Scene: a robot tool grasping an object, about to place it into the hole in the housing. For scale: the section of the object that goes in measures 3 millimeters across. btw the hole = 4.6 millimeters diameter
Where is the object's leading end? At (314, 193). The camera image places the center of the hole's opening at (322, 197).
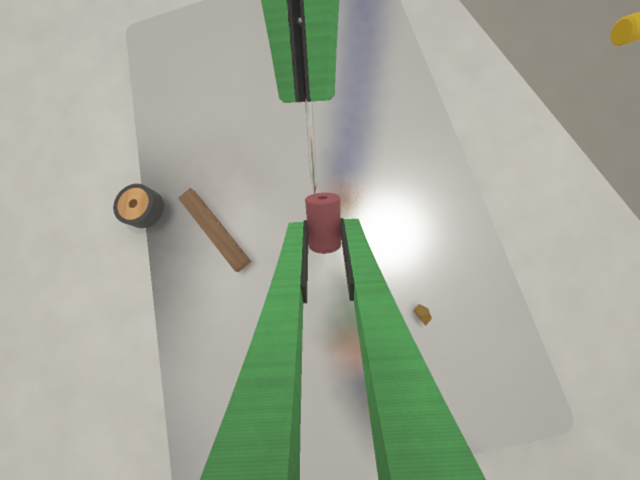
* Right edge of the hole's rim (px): (327, 197)
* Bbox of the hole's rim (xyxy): [317, 196, 327, 199]
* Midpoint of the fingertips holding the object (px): (307, 101)
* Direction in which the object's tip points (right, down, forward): [0.05, 0.89, 0.45]
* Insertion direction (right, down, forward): [0.05, 0.89, 0.45]
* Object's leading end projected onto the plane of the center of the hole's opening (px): (314, 196)
